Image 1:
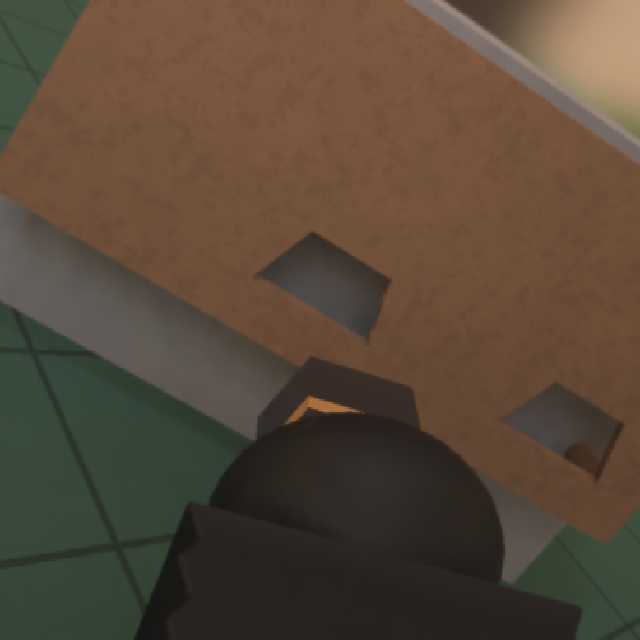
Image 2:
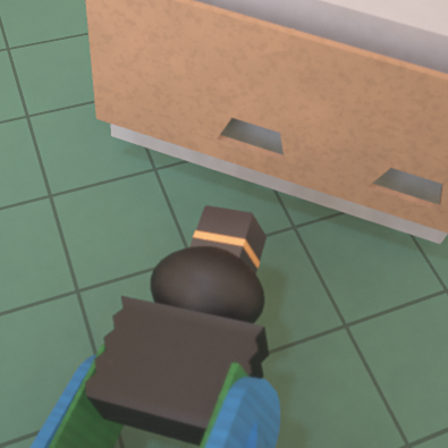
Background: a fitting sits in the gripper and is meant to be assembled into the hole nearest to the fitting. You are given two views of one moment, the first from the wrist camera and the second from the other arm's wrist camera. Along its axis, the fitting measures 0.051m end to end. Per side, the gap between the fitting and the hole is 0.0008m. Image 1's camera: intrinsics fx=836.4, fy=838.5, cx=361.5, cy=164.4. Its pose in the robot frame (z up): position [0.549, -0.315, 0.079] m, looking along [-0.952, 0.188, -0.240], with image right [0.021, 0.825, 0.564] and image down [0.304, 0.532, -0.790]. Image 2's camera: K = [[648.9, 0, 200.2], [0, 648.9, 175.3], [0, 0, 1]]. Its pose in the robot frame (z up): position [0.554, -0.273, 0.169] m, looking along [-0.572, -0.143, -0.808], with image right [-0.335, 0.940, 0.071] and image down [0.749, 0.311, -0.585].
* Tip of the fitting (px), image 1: (346, 402)
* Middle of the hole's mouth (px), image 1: (331, 284)
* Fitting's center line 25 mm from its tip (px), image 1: (357, 584)
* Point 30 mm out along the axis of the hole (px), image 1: (327, 409)
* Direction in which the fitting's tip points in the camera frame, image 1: [-0.05, -0.33, 0.94]
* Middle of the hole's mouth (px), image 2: (253, 137)
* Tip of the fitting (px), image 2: (231, 219)
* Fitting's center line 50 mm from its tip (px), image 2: (163, 420)
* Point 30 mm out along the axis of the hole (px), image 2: (217, 226)
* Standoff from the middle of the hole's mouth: 26.7 mm
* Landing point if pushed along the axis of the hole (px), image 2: (261, 140)
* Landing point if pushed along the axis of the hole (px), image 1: (346, 293)
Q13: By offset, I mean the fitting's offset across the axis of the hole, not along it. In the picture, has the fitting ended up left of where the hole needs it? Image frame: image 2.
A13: No
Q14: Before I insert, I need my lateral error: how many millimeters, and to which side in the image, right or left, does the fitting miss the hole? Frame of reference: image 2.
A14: 2.5 mm, right
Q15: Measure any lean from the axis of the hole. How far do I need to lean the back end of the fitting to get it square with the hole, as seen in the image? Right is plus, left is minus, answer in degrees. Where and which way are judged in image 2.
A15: -2.4°
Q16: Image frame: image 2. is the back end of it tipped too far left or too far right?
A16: right
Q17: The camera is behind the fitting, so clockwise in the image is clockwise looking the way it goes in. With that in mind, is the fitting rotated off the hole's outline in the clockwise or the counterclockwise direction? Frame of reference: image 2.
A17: It's rotated off in the counterclockwise direction.
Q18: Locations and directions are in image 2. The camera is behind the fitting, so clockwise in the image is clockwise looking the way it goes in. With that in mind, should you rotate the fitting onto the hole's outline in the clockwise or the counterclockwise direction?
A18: Rotate it in the clockwise direction.
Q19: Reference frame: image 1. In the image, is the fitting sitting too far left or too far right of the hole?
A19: Right
